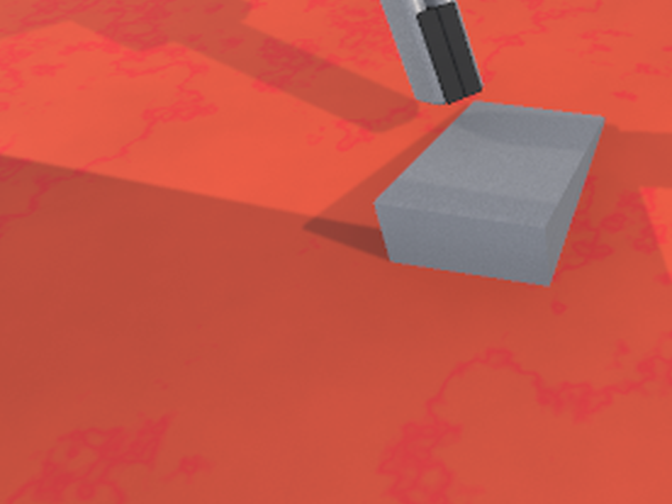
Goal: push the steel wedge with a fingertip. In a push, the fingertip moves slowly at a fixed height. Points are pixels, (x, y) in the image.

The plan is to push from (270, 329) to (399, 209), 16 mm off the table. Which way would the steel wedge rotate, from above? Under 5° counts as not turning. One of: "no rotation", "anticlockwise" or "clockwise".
clockwise
